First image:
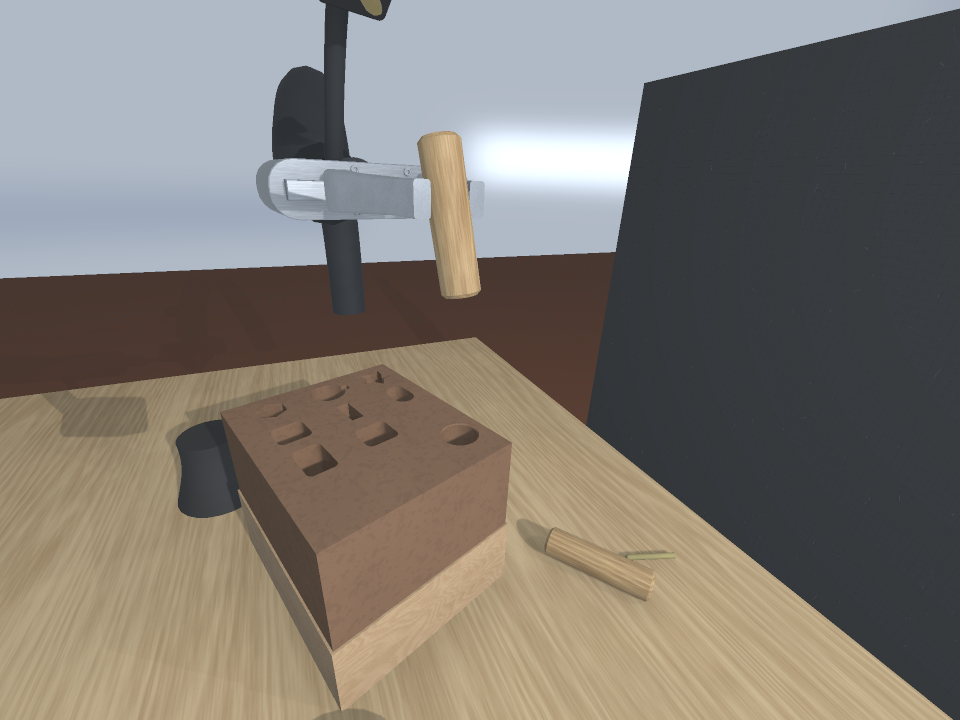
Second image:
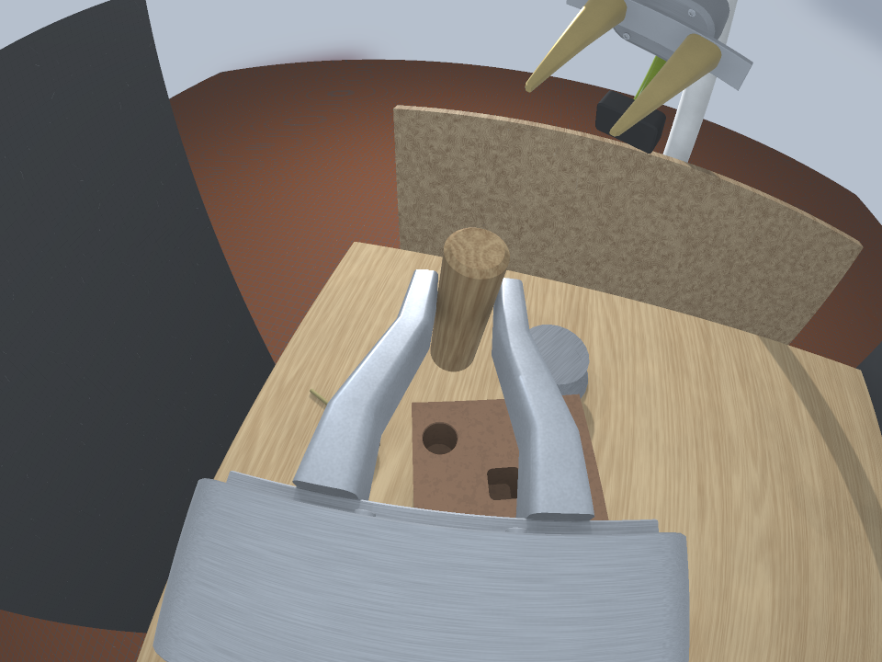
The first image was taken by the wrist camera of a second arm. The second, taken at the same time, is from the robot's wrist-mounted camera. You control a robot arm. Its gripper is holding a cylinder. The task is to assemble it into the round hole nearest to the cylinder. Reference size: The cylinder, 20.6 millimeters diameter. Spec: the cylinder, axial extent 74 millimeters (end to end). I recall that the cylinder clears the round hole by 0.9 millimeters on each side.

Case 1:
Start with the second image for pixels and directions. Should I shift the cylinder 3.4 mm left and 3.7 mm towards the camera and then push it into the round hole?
No. Tilt the cylinder's rear end 4 degrees left and 11 degrees away from the camera, pivoting on its tip. Then make that move, and guide it straight in.
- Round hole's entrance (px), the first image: (459, 433)
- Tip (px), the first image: (461, 295)
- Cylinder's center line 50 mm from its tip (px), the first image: (446, 192)
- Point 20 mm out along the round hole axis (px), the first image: (460, 405)
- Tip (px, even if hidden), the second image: (452, 352)
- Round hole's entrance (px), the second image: (440, 438)
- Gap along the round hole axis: 87.9 mm
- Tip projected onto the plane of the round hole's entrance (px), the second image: (445, 433)
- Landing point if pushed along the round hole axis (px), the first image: (458, 438)
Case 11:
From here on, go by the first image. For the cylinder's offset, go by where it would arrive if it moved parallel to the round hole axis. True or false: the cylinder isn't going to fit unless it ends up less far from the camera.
False
